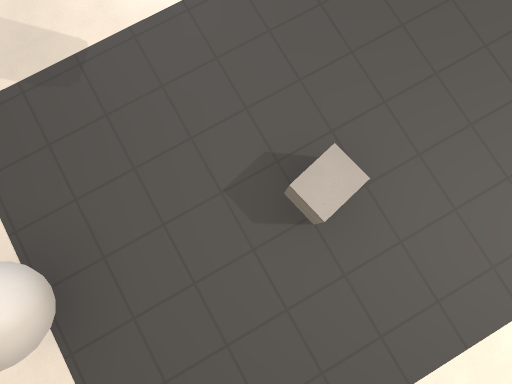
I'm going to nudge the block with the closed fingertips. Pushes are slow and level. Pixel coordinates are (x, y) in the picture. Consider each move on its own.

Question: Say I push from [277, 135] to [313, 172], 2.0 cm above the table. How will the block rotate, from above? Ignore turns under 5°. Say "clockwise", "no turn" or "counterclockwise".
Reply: no turn

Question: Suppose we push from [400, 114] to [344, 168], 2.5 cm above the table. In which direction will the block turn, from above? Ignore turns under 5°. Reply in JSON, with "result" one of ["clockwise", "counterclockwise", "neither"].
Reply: {"result": "neither"}

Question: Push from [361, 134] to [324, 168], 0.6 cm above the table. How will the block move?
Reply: It slides, and turns counterclockwise by about 25° (seen from above).

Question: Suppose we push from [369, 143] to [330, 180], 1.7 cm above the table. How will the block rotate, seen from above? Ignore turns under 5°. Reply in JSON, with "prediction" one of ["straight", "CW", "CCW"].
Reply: {"prediction": "straight"}

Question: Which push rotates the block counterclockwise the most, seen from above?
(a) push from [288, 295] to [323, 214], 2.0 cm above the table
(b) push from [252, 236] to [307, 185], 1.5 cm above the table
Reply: (a)
